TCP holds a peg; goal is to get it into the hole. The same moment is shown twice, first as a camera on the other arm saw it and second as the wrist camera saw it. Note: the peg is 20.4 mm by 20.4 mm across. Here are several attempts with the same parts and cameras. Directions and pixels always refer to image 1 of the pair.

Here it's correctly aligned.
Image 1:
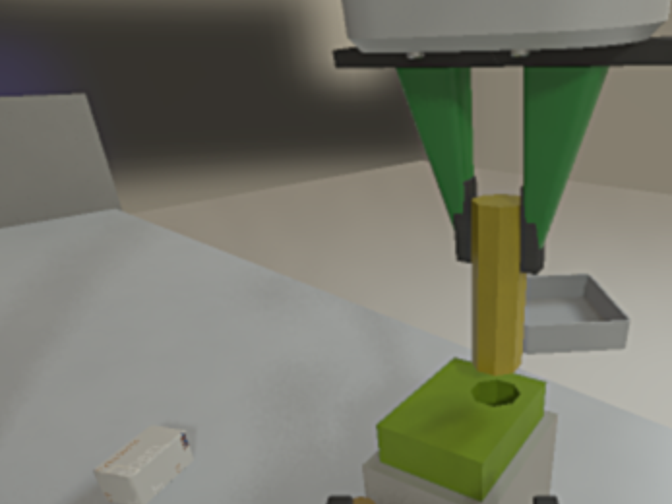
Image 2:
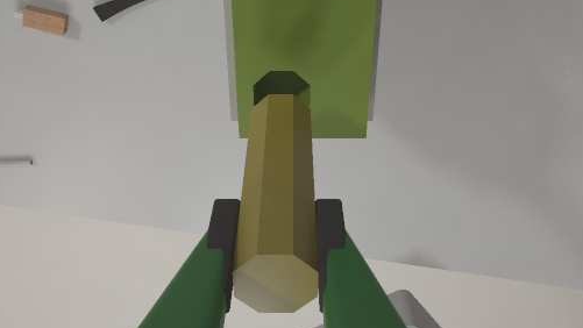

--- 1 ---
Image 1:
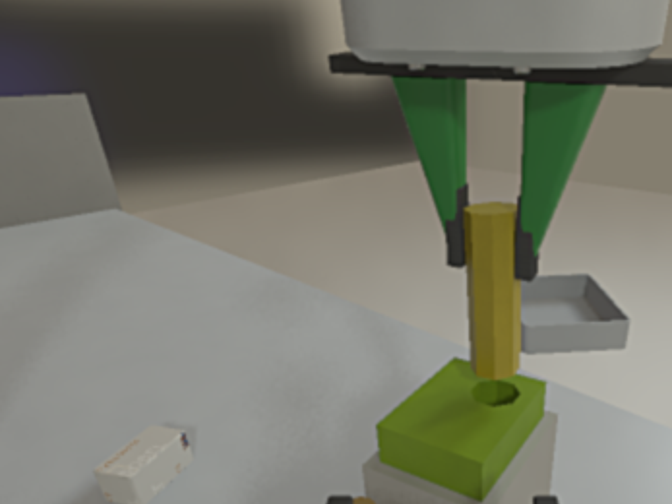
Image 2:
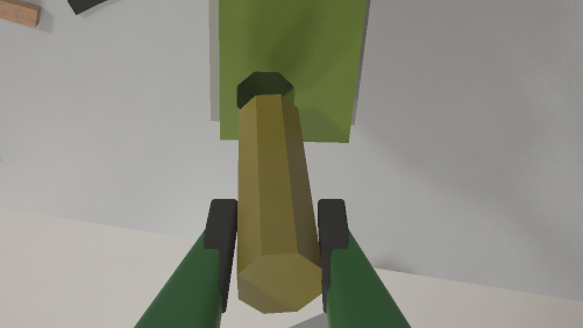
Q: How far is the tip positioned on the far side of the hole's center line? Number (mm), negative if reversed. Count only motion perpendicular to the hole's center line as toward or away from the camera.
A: +2.0

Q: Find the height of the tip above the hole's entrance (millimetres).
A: 11.9 mm

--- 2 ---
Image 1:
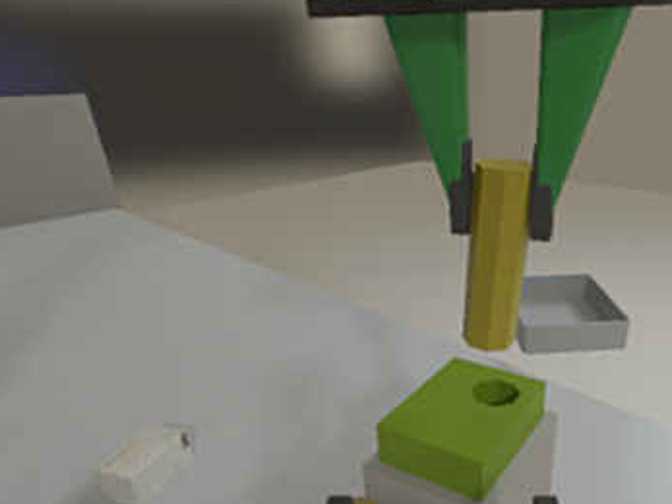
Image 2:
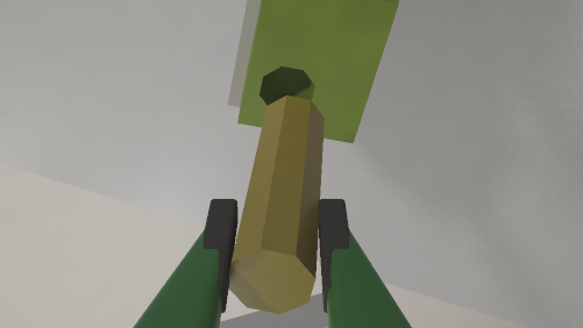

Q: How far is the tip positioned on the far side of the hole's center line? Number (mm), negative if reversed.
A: -4.7

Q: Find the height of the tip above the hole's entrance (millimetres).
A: 29.4 mm

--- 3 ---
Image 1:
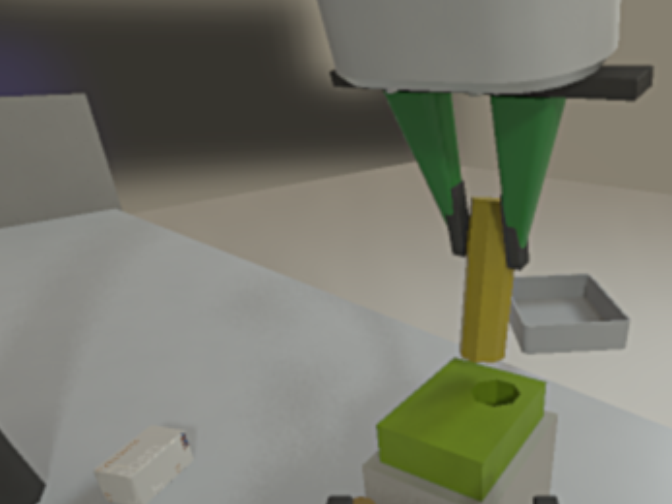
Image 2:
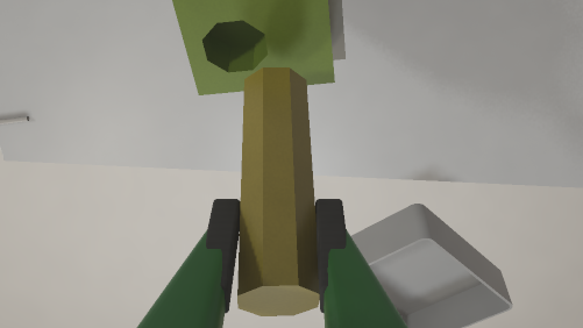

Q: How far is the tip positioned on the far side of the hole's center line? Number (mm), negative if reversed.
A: +14.5

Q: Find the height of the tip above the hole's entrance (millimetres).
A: 11.2 mm

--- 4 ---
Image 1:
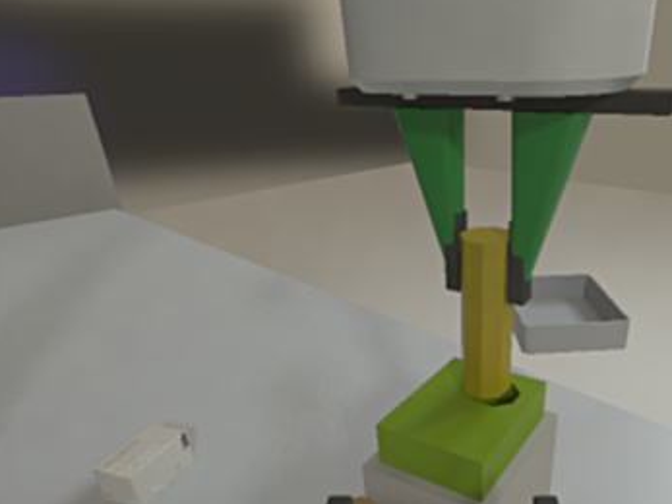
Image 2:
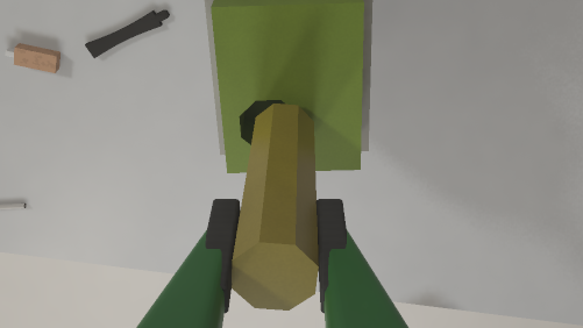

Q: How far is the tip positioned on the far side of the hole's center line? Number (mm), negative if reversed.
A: +2.3

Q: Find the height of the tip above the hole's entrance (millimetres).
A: 2.5 mm
